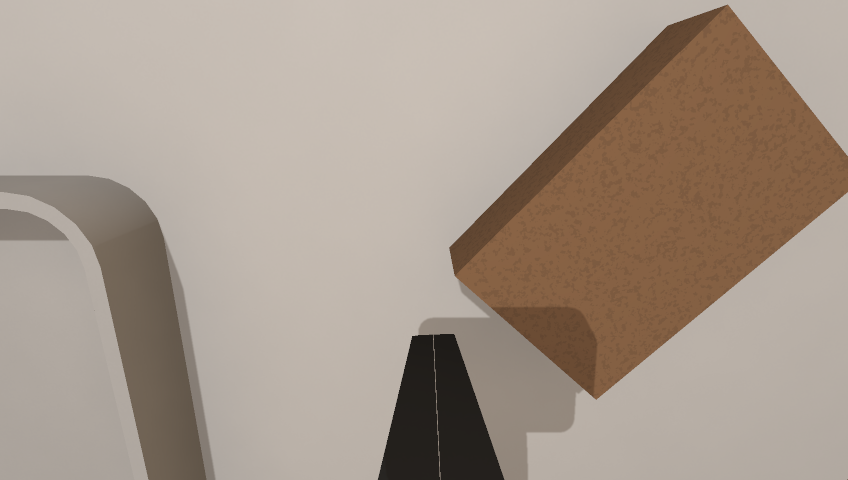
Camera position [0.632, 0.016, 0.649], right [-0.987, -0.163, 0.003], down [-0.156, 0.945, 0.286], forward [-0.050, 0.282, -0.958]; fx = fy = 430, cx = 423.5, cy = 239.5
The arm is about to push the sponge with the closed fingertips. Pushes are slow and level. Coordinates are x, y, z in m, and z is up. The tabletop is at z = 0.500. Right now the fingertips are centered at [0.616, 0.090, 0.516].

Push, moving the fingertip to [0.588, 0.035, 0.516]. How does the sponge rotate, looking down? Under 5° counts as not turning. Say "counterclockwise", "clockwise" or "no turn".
clockwise

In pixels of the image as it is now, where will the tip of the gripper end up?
[550, 199]
